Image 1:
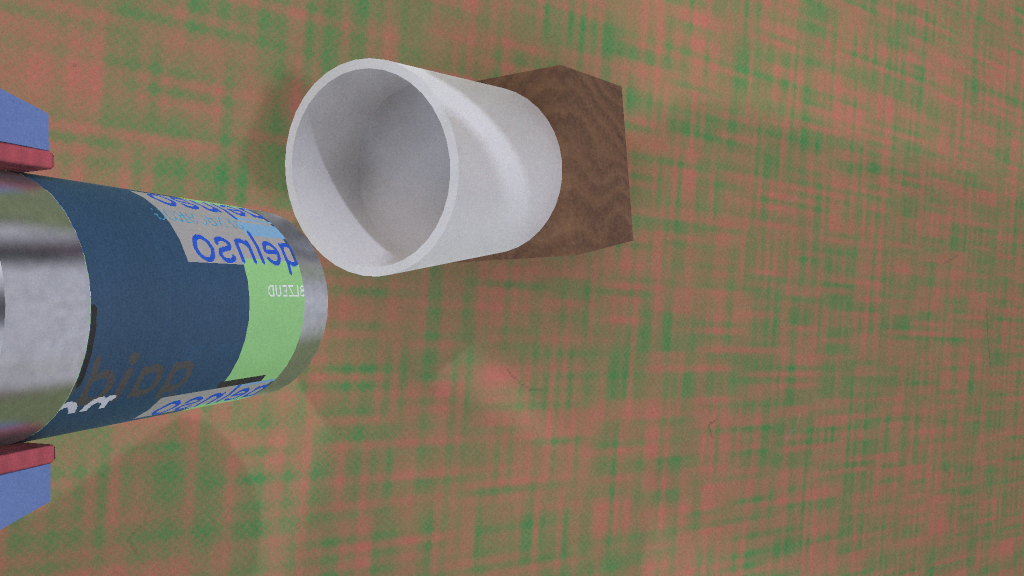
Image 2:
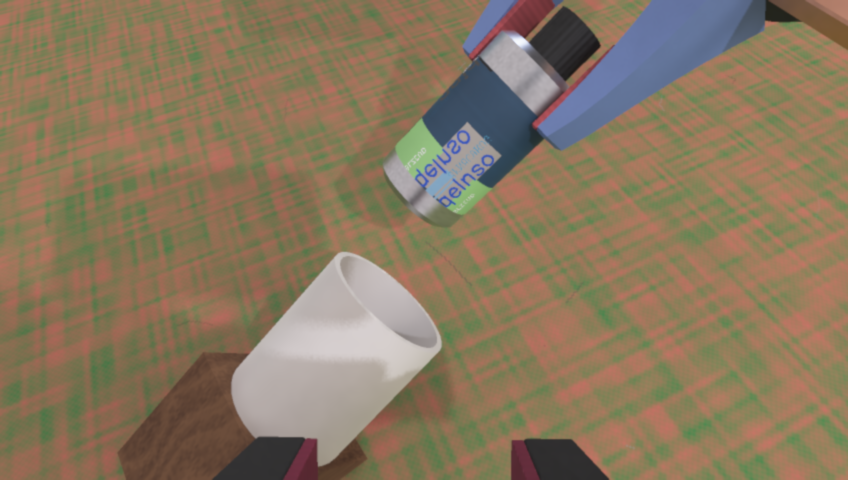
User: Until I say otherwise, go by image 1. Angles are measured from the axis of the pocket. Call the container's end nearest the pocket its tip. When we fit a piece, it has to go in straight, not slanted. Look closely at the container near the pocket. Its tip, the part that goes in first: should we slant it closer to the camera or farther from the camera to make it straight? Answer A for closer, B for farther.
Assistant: A

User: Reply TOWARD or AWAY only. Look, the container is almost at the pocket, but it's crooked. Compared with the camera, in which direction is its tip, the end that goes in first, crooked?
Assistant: AWAY

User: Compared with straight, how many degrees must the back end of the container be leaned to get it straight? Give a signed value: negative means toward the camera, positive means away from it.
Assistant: +7°

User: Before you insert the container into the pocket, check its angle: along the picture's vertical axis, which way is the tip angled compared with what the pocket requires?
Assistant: Down

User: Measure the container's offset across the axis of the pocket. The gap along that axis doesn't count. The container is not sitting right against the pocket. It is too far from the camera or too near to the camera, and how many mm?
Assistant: Too far from the camera, by 5 mm.

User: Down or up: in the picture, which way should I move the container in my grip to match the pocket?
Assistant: up

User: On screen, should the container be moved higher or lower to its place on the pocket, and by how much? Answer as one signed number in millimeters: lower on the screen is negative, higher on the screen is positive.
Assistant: +20 mm

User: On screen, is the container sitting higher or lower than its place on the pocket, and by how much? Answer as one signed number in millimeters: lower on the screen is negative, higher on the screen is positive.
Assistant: -20 mm
